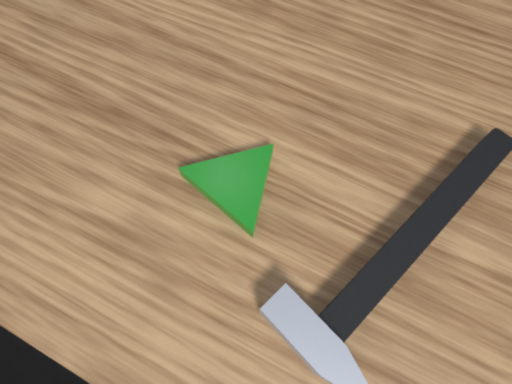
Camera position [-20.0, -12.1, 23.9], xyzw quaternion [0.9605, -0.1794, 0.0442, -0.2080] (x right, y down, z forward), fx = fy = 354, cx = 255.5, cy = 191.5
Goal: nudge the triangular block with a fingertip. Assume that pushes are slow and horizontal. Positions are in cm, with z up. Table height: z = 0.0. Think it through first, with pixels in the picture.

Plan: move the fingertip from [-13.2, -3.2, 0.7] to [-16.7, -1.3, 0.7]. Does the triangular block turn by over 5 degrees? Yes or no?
Center of mass: [235, 183]
Path: [295, 190] to [241, 183]
The line of the push goes through the center of mass.
That leaves almost no lever to turn it.
Answer: No
